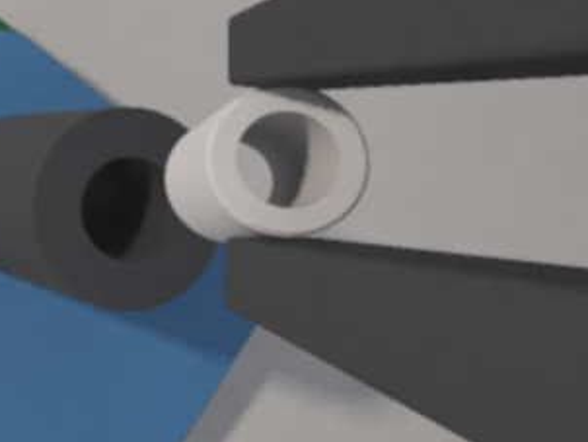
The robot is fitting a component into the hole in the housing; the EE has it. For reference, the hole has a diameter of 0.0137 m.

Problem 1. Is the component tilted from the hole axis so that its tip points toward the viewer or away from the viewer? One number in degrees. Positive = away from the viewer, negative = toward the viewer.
+20.7
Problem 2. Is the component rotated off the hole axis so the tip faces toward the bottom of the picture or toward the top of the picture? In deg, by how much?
4.7° down
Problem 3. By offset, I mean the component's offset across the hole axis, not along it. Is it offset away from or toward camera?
Toward
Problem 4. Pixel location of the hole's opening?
(130, 208)
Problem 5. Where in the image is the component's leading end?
(230, 180)
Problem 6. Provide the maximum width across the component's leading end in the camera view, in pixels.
131
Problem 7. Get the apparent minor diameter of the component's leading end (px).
122
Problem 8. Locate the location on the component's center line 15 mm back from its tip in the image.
(265, 167)
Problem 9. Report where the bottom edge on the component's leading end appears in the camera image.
(226, 242)
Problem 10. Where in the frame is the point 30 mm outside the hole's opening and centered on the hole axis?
(271, 227)
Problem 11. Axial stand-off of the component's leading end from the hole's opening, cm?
2.3 cm
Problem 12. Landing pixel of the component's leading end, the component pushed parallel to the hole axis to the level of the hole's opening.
(127, 174)
